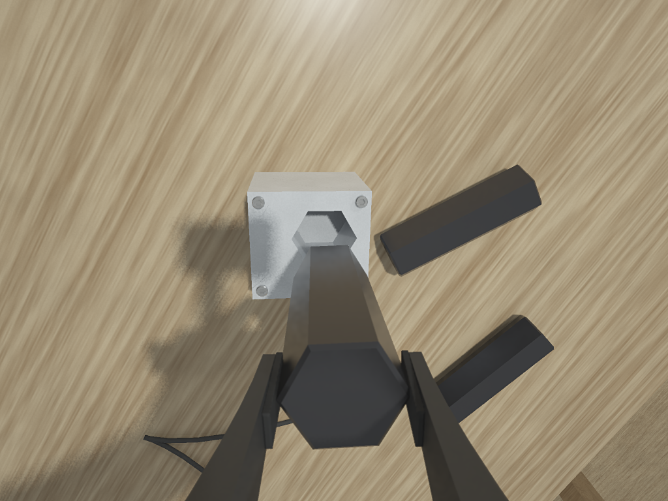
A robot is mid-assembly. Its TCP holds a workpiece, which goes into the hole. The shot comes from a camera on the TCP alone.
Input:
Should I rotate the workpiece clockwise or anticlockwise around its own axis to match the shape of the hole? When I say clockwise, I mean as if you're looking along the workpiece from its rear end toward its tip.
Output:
clockwise

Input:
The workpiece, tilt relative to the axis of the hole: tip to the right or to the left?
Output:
right

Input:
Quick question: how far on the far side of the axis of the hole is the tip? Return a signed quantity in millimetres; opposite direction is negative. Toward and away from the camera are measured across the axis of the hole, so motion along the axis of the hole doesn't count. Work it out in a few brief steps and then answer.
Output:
Tip at (330, 275), hole at (324, 238)
Gap along the axis ≈ 35.7 mm
Pushed straight in, it lands at (324, 250)
Its miss has a component of 11.6 px further from the camera
Scale that way ≈ 1.73 px/mm
Offset = 11.6 / 1.73 = 6.7 mm
Answer: 6.7

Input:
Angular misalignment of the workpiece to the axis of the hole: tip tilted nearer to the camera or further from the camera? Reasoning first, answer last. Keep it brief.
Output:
If it were straight, the workpiece would be seen about 23° from end-on
It's seen about 18° from end-on
Its rear end leans 23 - 18 = 5° nearer to the camera, so its tip points further from the camera
Answer: further
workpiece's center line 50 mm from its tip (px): (335, 318)
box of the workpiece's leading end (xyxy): [298, 247, 361, 303]
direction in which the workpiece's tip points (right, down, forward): [-0.04, -0.25, 0.97]
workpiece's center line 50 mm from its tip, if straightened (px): (343, 328)
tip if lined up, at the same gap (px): (330, 262)
